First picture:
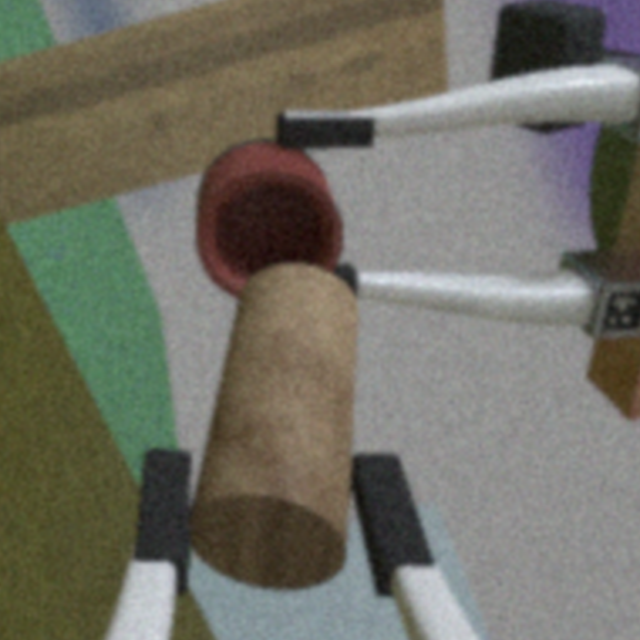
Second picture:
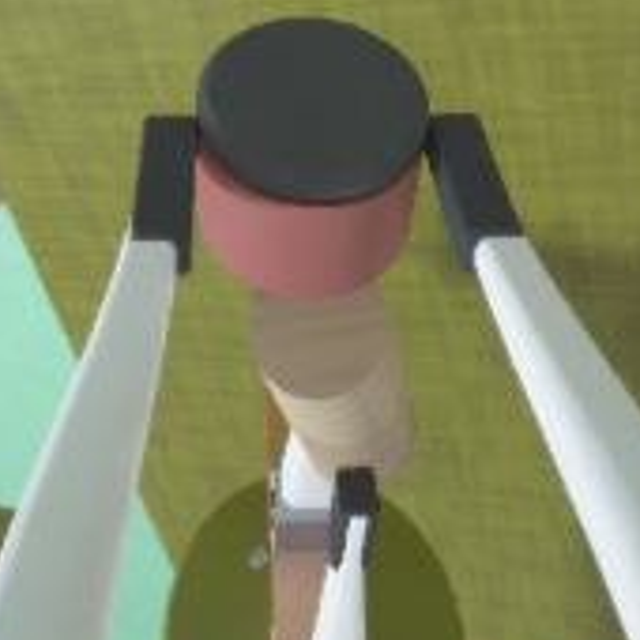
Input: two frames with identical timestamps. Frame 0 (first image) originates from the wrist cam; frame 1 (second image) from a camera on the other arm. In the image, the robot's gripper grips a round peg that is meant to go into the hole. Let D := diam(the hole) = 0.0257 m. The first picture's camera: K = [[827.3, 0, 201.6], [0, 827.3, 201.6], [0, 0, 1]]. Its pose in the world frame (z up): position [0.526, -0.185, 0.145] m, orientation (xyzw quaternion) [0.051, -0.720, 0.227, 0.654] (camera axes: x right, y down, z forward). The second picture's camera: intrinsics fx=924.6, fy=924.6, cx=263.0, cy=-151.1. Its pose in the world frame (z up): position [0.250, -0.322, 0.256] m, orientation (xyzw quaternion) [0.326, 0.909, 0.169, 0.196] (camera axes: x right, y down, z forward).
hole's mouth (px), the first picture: (270,240)
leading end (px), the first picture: (297,311)
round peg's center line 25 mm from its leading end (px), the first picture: (284,405)
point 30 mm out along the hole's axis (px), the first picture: (281,303)
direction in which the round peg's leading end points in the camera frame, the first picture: [0.18, -0.57, 0.80]
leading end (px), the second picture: (317,321)
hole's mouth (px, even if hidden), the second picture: (304,200)
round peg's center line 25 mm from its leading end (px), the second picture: (338,374)
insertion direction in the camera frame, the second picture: [0.03, -0.86, -0.51]
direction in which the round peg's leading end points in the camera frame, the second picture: [-0.20, -0.73, -0.65]
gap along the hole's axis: 26.7 mm
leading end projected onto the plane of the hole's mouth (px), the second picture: (328,219)
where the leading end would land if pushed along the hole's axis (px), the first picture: (285,254)

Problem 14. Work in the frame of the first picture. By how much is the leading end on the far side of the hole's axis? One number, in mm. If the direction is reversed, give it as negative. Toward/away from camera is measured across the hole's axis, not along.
4.4

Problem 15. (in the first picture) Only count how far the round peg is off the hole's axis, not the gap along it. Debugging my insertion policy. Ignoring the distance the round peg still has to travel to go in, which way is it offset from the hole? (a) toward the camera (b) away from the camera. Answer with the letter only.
b

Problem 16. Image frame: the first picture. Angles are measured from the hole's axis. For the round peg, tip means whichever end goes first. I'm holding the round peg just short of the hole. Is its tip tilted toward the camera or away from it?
Toward the camera.

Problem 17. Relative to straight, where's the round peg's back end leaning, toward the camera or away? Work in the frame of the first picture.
It's leaning away from the camera.

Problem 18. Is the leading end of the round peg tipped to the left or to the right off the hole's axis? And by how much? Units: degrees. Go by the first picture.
13 degrees right

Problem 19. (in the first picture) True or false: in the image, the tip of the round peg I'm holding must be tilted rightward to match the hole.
False

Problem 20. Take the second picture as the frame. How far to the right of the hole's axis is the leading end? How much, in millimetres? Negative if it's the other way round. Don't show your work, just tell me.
4.1

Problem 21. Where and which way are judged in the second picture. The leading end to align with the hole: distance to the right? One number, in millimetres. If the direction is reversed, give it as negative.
-4.1
